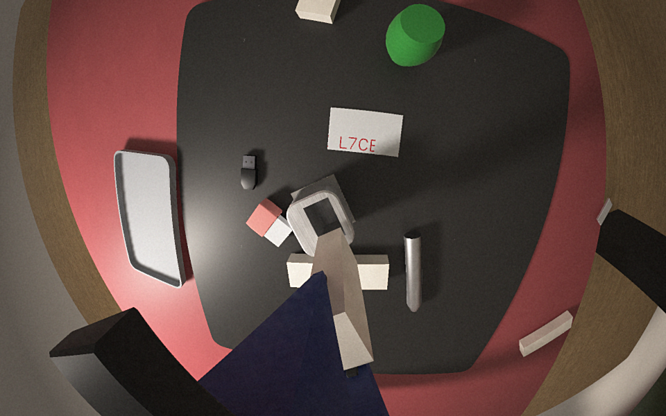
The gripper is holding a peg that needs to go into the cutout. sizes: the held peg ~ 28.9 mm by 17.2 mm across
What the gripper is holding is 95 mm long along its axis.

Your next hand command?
Swing the peg's rear end 4° away from the camera, pivoting on its tip. Shift the peg 10 mm left and 18 mm toward the camera. Then guide it straight in.
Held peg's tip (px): (337, 249)
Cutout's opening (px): (324, 221)
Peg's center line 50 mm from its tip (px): (338, 286)
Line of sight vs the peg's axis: 23°
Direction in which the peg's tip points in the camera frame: [0.00, -0.24, 0.97]
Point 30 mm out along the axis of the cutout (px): (322, 239)
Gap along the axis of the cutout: 8 mm
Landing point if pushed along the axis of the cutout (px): (337, 244)
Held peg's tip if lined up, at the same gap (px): (324, 225)
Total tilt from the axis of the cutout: 4°
